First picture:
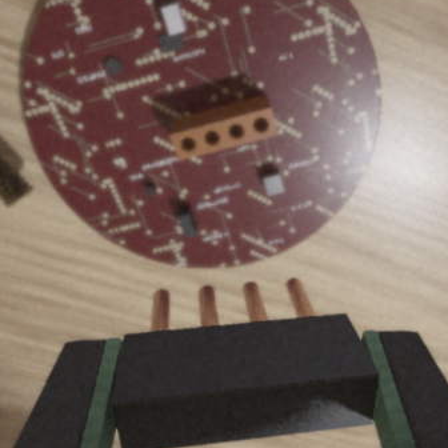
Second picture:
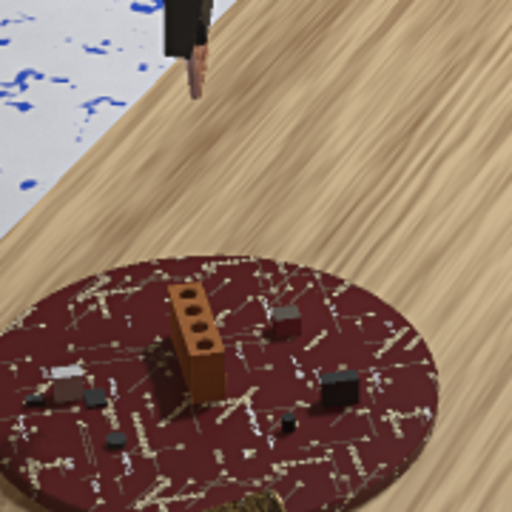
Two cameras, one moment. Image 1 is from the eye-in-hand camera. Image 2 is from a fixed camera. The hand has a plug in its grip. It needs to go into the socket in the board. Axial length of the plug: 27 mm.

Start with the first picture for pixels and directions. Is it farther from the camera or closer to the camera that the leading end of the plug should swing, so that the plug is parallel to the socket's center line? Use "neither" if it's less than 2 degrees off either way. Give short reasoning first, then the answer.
If it were straight, the plug would be seen about 40° from end-on
It's seen about 35° from end-on
Its back end leans 40 - 35 = 5° closer to the camera, so its leading end points farther from the camera
Answer: Closer

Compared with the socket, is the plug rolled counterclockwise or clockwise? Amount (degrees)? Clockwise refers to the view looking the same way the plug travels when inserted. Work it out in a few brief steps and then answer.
Across its leading end, its midline runs from [154, 296] to [300, 284]
Matched to the socket, that would run from [158, 311] to [299, 268]
So it's rolled about 14° clockwise
Answer: Clockwise, 14 degrees

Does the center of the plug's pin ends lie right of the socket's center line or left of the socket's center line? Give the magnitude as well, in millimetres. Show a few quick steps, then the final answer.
Leading end at [228, 290], socket at [223, 135]
Gap along the axis ≈ 71.1 mm
Pushed straight in, it lands at [227, 145]
Its miss has a component of 3.2 px right
Scale that way ≈ 3.14 px/mm
Offset = 3.2 / 3.14 = 1.0 mm
Answer: Right, 1.0 mm

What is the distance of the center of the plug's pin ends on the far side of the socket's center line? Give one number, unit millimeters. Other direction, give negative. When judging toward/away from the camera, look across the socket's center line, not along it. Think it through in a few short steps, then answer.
The first picture: leading end at [228, 290], socket at [223, 135]
The second picture: leading end at [199, 76], socket at [195, 318]
Let g be the gap along the axis, d the offset away from the first picture's camera, and s the offset to the right in the first picture
s ≈ 1.0 mm
In the first picture it looks 27.8 mm out along the axis: 0.34 g + 0.94 d - 0.01 s = 27.8
In the second picture it looks 59.1 mm out along the axis: 0.83 g - 0.06 d + 0.56 s = 59.1
Solving: g = 70.8 mm, d = 4.0 mm
Answer: 4.0

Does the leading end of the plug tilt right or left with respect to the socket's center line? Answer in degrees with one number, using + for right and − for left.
-5

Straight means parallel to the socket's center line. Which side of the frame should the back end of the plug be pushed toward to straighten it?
Left

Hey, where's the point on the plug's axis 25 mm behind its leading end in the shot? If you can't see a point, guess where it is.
[247, 400]

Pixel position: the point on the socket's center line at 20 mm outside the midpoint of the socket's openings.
[223, 160]

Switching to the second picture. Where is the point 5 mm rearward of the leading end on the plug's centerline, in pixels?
[197, 56]

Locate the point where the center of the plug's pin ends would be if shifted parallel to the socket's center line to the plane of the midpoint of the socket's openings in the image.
[210, 316]

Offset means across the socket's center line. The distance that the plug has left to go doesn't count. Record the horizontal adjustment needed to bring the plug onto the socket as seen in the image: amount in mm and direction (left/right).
3.8 mm left
